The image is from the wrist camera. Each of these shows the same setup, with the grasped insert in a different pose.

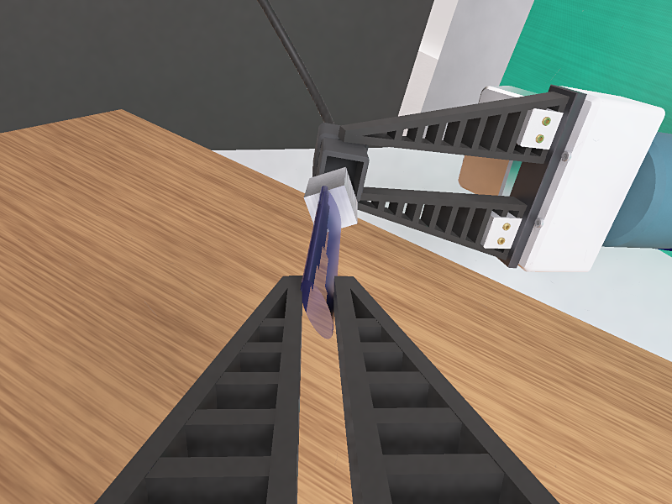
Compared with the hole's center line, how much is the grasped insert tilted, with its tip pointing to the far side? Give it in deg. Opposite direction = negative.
1

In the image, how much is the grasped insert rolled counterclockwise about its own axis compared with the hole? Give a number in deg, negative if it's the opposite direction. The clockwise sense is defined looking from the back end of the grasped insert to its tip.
29

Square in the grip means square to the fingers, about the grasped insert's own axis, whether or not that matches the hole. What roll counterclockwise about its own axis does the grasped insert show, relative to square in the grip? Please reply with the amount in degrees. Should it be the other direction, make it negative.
20

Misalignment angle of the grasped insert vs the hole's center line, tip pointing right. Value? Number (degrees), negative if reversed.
4

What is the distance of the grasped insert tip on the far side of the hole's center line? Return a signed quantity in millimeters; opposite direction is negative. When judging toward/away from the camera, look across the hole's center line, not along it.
1

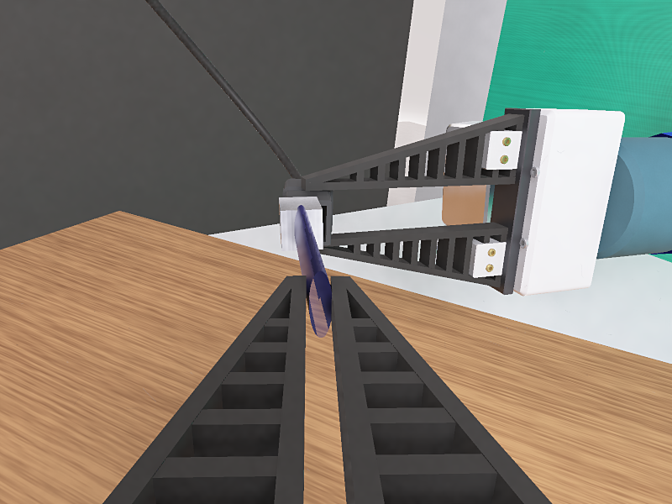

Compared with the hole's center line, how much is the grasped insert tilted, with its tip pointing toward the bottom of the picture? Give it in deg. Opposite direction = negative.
-1

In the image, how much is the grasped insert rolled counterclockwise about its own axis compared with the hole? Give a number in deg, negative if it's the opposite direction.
2

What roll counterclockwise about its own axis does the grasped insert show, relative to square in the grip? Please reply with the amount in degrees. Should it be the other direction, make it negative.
2

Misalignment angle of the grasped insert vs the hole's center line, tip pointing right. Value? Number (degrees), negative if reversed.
-5

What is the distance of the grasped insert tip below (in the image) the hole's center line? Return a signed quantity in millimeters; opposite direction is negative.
-4

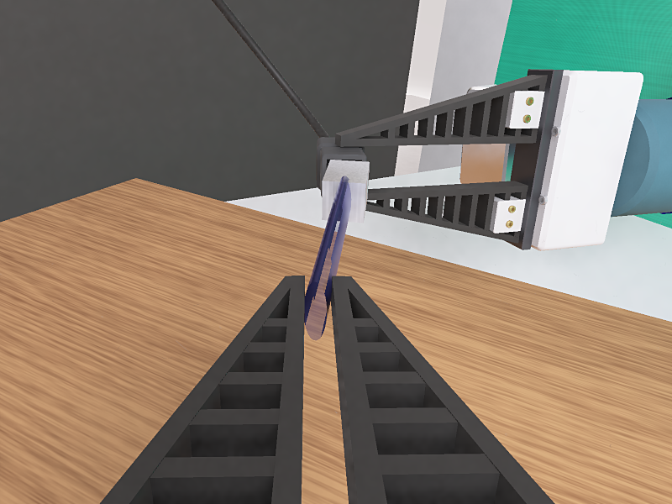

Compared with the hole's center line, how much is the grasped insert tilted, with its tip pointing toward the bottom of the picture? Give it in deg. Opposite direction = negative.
-9

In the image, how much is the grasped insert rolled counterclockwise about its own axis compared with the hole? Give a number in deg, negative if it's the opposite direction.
0

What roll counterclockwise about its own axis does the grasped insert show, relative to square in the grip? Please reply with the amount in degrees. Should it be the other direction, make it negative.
1

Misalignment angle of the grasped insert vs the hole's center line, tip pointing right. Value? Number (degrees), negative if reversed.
10

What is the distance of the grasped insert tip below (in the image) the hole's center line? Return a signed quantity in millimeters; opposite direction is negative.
-4

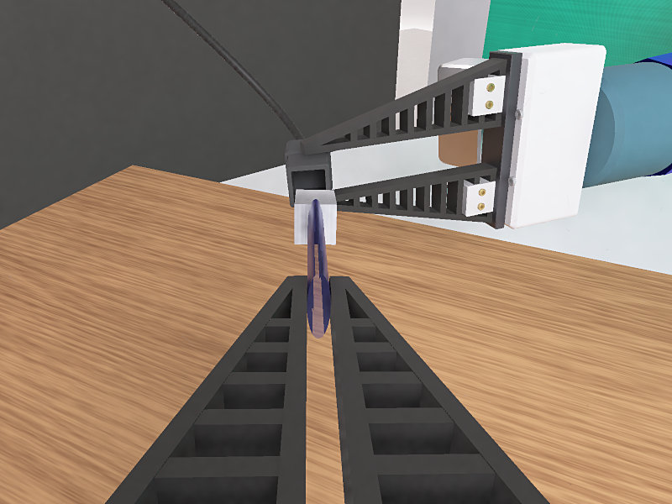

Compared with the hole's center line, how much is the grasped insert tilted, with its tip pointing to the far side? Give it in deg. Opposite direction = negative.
6

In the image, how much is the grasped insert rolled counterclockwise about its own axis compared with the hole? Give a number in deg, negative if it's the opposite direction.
-5

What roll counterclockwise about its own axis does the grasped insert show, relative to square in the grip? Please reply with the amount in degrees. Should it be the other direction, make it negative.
0

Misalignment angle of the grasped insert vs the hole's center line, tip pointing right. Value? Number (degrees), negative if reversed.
0

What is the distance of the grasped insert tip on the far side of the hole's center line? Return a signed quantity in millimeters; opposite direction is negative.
-1

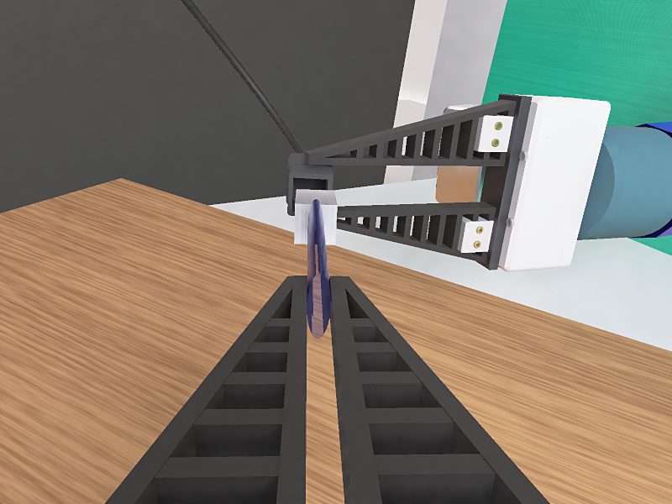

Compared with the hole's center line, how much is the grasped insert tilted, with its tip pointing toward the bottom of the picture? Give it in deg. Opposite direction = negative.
0

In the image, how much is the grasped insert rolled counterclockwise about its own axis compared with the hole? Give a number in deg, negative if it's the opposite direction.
1

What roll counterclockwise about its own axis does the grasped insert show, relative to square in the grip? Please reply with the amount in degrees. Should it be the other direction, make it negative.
-1

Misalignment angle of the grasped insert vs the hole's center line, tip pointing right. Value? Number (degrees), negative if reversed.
0

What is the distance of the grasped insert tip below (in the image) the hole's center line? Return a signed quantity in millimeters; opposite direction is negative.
0
